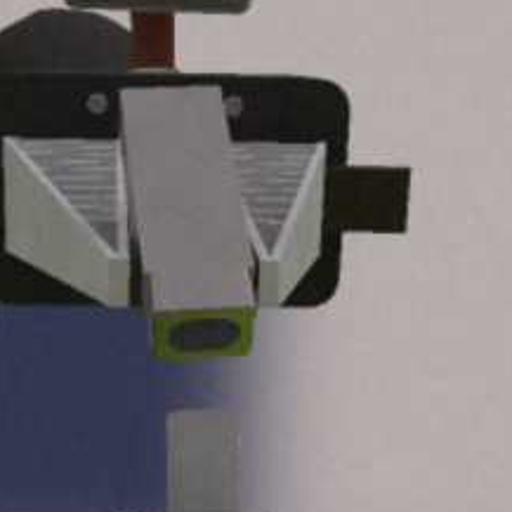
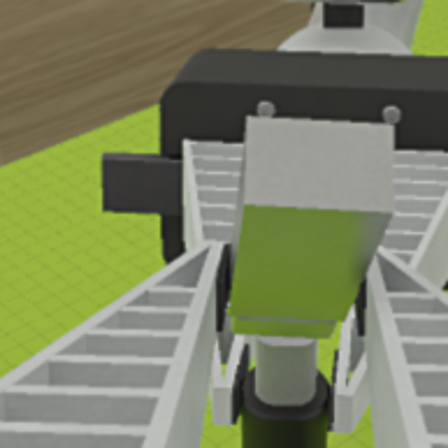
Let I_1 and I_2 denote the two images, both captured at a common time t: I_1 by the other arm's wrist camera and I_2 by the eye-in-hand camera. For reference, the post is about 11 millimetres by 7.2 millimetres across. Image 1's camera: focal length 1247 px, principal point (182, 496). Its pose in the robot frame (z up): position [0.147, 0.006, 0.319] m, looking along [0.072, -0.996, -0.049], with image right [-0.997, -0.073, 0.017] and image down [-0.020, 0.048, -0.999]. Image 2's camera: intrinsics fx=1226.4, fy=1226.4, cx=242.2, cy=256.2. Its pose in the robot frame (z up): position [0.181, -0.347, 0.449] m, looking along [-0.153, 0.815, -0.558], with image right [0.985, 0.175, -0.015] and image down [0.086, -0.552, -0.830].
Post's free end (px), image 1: (203, 416)
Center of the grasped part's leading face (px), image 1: (203, 335)
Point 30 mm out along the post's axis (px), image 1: (200, 231)
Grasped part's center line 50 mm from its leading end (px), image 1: (169, 119)
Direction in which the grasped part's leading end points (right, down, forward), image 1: [0.11, 0.84, -0.53]
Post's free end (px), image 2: (286, 329)
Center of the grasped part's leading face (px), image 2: (282, 300)
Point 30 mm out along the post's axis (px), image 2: (288, 209)
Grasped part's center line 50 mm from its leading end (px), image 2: (318, 169)
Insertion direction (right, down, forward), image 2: [0.02, 0.65, 0.76]
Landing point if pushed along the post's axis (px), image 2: (281, 356)
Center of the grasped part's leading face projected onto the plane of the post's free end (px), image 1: (205, 426)
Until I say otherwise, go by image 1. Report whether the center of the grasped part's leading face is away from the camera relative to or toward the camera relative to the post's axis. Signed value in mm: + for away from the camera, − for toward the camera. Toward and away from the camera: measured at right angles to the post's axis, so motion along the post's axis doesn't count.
5.8
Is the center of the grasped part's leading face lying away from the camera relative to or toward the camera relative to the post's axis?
Away
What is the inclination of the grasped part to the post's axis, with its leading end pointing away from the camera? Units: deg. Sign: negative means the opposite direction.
-19.5
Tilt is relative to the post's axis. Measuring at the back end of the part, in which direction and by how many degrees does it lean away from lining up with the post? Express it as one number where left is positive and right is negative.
+6.4°
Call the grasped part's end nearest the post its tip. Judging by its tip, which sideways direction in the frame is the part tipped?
Right
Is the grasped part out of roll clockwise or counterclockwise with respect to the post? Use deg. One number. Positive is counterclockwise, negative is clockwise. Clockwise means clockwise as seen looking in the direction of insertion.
0.9
